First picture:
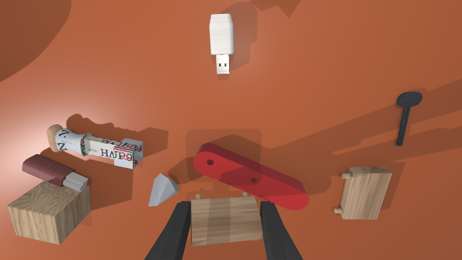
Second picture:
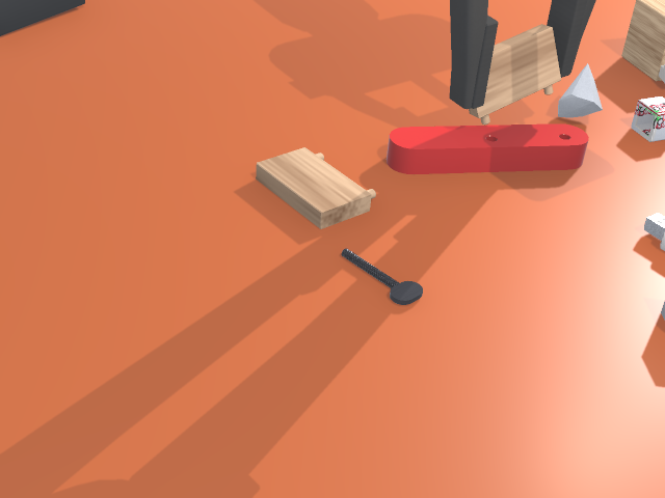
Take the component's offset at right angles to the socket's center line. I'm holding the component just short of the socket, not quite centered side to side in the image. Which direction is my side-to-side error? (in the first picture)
Leftward.
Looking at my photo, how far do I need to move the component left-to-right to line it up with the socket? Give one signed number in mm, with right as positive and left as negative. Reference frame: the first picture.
+6.1 mm
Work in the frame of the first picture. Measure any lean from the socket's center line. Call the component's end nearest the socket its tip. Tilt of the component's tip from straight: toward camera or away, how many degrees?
Toward, 13.3°
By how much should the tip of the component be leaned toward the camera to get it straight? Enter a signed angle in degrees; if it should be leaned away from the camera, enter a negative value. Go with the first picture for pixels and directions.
-13.3°
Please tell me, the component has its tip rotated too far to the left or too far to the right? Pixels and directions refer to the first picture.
Too far to the left.
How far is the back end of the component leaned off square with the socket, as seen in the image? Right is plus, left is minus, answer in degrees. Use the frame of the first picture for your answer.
15.3°
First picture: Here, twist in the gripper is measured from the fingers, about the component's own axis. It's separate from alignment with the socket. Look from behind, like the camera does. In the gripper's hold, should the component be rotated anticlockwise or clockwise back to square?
It should be rotated anticlockwise by 10.7 degrees.
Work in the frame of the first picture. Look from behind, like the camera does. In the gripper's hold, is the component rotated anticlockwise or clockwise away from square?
It's rotated clockwise by 10.7 degrees.
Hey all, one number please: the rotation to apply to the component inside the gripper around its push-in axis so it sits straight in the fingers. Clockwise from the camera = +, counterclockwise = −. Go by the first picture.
-10.7°
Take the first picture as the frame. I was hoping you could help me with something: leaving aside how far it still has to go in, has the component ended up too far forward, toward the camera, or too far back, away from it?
back
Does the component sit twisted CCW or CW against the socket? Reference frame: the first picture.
It sits twisted 14.7° CCW.
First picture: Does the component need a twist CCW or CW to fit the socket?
It needs a 14.7° twist CW.
